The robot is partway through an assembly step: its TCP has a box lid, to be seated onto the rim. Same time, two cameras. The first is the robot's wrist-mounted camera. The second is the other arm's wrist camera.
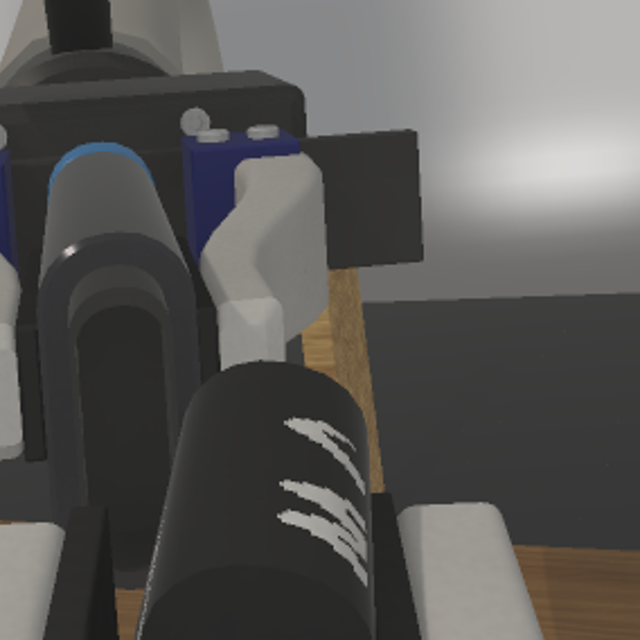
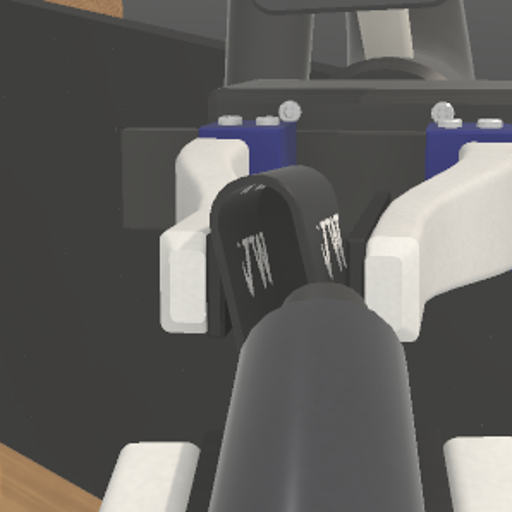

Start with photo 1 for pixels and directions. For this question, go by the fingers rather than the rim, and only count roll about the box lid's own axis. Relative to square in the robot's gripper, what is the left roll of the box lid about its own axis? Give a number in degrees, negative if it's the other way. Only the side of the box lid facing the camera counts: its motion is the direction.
-14
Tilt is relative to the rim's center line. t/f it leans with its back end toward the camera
false
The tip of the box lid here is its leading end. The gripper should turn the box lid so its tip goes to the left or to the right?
So the tip goes to the left.
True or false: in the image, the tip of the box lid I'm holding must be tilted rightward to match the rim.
False
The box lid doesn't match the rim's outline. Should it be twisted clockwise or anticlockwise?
anticlockwise
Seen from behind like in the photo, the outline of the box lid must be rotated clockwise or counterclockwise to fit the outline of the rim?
counterclockwise
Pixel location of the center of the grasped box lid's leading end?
(246, 544)
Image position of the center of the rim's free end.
(128, 439)
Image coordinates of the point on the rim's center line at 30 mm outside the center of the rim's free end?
(149, 611)
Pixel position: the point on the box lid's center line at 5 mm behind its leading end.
(240, 597)
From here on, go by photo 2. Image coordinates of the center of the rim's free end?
(326, 405)
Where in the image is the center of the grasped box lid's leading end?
(272, 295)
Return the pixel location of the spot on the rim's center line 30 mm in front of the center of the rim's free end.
(330, 274)
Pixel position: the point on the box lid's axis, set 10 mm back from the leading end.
(294, 280)
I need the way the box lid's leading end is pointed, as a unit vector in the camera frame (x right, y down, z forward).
[-0.22, -0.01, -0.98]
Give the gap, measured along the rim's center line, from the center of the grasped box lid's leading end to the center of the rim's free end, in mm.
23.4
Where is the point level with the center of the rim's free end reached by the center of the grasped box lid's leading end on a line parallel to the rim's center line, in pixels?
(255, 403)
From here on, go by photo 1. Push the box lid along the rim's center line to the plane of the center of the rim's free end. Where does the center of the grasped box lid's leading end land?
(209, 426)
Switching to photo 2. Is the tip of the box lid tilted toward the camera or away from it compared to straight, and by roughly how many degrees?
Toward the camera, 14°
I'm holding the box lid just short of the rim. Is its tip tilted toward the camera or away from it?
Toward the camera.
